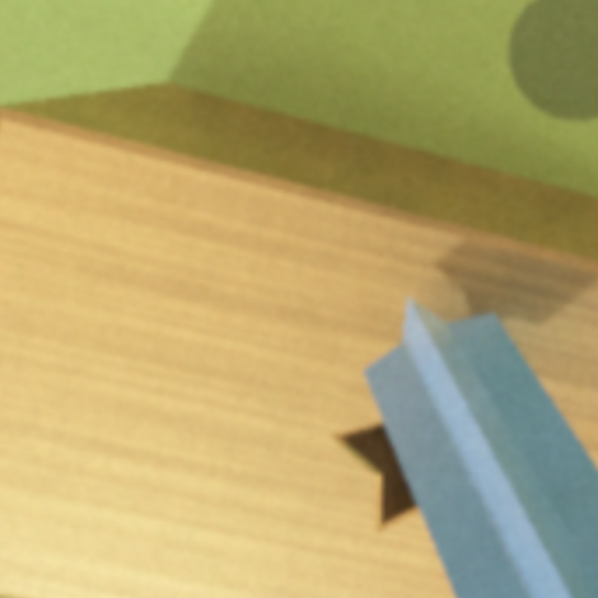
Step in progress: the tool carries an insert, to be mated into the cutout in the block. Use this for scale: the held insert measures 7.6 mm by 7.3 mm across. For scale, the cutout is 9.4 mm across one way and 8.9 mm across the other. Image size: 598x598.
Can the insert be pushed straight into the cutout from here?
No. Swing the insert's rear end 14° left and 9° up in the image, pivoting on its tip. Roll it 18° clockwise, as seen from its rear end. Move the insert 1 mm left and 7 mm down in the image. Then slide it straight in.
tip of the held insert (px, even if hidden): [436, 357]
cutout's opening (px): [424, 457]
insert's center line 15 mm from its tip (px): [491, 460]
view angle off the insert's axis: 21°
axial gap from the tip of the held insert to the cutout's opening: 4 mm
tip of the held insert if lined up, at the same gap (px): [415, 478]
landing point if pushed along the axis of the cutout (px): [443, 342]
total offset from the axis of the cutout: 7 mm
